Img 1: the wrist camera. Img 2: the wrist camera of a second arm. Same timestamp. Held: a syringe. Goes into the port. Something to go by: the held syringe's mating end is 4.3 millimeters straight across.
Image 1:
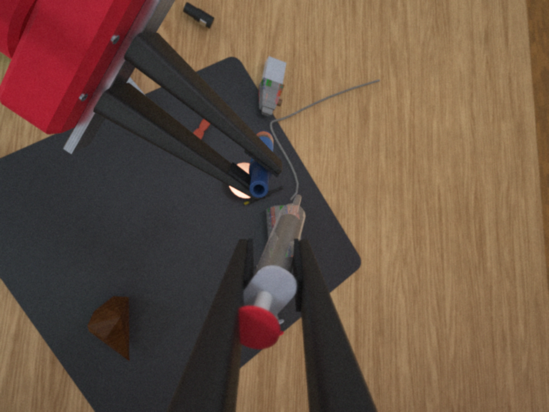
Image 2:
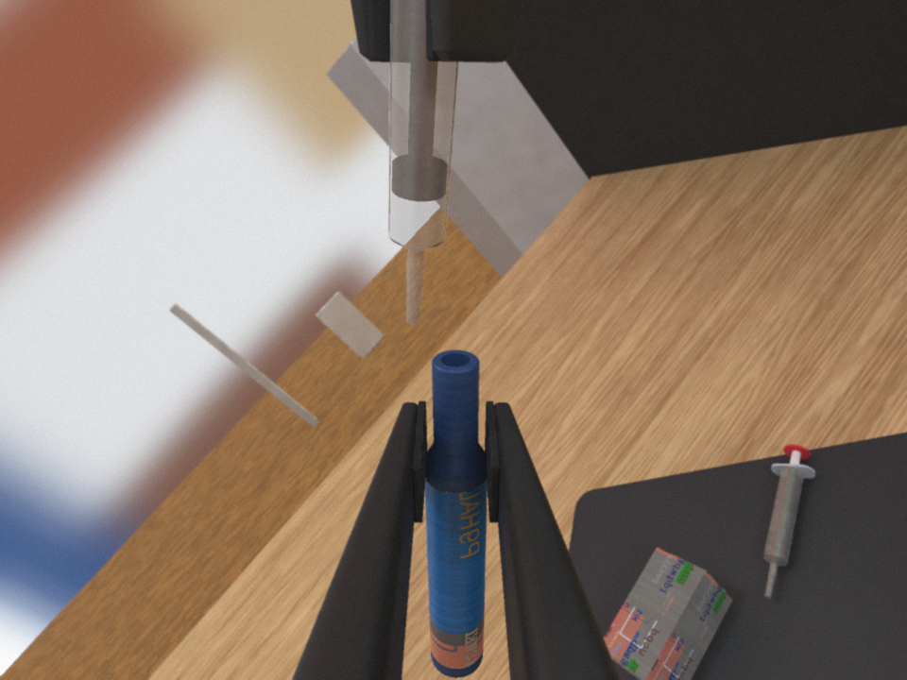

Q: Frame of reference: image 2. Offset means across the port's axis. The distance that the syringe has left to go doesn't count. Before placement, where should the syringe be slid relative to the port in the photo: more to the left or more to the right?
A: It should be slid more to the right.
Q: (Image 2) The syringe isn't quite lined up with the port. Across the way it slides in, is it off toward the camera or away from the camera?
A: away
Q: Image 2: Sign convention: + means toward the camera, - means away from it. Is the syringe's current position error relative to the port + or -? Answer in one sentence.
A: The error is -.
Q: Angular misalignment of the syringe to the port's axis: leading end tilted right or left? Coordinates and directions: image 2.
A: left
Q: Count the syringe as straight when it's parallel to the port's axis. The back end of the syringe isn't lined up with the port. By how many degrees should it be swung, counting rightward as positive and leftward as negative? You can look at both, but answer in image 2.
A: -4.3°
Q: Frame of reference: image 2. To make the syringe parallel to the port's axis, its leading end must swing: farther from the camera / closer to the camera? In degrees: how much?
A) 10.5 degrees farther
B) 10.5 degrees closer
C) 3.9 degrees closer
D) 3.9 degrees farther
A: B
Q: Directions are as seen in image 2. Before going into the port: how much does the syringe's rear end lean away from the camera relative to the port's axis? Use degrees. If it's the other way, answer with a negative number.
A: -10.5
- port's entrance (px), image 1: (258, 189)
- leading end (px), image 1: (298, 197)
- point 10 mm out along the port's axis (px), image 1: (258, 197)
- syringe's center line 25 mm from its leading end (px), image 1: (292, 216)
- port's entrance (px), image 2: (455, 359)
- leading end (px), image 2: (413, 321)
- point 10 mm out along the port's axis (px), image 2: (455, 318)
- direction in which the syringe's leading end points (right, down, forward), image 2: [-0.08, 0.81, 0.58]
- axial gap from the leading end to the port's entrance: 0.5 mm
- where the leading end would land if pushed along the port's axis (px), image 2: (413, 322)
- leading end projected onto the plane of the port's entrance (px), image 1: (298, 196)
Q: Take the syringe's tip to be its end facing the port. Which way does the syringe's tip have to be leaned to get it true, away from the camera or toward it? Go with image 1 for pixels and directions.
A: Toward
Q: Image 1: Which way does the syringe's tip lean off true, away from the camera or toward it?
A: Away
